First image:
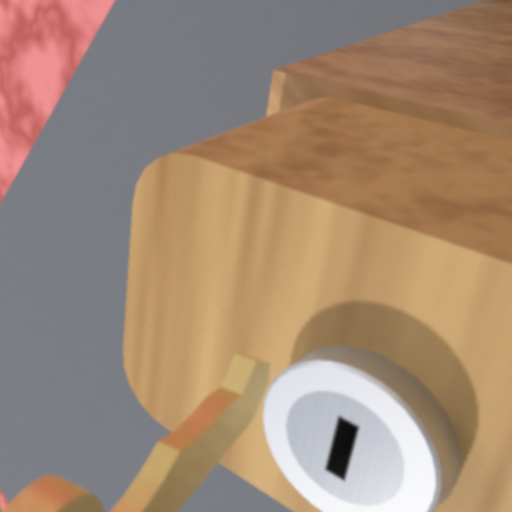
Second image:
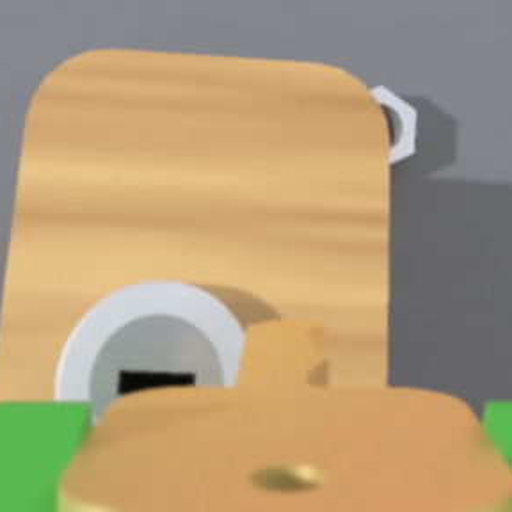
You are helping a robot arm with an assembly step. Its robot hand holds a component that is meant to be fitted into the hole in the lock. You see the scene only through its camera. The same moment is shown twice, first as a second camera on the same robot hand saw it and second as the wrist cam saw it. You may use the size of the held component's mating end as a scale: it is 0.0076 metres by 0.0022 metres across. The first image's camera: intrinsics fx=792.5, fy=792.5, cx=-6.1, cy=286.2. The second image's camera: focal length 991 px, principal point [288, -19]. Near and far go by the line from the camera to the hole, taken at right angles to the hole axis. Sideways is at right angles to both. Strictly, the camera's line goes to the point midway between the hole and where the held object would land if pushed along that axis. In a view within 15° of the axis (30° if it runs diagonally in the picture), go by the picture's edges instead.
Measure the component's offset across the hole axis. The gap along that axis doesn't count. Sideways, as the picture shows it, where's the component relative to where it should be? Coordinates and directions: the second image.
Too far right
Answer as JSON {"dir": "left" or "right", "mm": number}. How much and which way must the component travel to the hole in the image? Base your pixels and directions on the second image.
{"dir": "left", "mm": 12}
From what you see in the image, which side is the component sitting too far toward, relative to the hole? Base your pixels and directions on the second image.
The right
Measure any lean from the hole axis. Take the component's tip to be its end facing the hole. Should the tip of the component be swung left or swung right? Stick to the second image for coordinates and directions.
It should be swung left.
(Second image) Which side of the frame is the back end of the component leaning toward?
Left
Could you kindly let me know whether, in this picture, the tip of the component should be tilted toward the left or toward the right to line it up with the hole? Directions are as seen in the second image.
The tip should be tilted toward the left.
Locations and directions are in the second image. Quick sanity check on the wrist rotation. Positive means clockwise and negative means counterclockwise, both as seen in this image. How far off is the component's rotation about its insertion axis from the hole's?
-3°
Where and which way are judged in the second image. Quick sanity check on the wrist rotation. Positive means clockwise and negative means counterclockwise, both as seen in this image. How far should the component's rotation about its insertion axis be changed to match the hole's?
3°
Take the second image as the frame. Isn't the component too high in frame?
Yes
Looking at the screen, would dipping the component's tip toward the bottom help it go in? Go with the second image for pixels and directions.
Yes
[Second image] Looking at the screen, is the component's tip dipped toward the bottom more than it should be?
No
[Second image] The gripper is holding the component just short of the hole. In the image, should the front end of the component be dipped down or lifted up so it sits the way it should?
down
